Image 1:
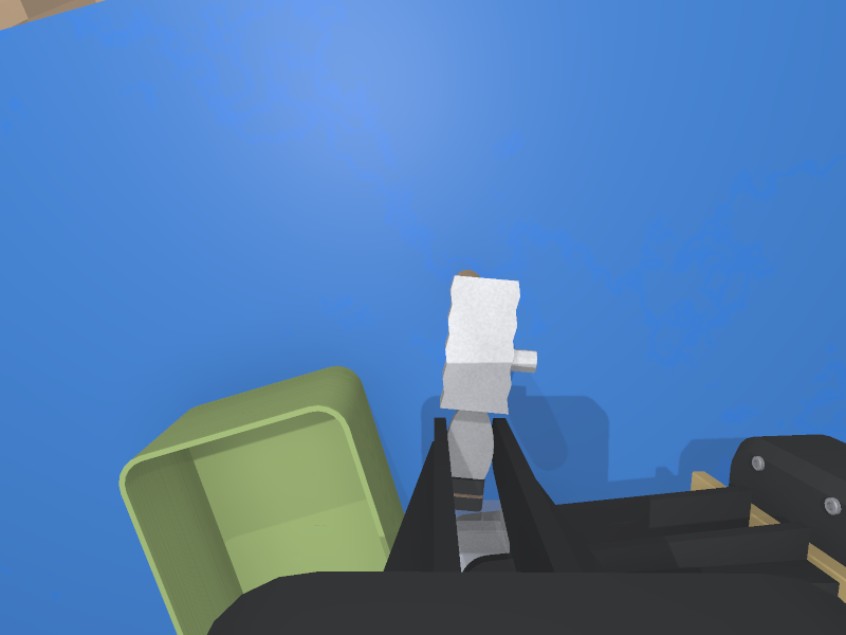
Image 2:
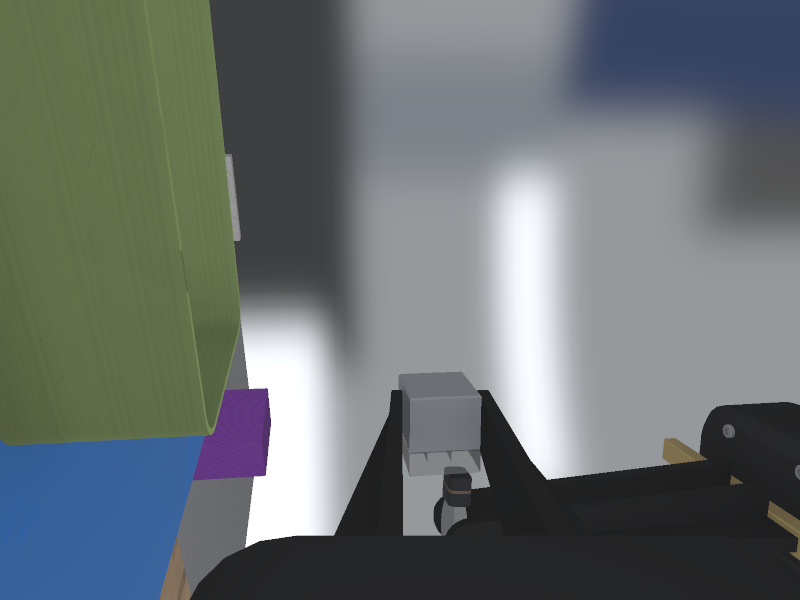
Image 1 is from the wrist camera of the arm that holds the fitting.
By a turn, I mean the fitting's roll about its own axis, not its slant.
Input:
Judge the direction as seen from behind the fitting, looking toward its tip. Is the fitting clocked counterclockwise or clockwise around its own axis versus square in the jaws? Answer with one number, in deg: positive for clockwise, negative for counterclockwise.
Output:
1
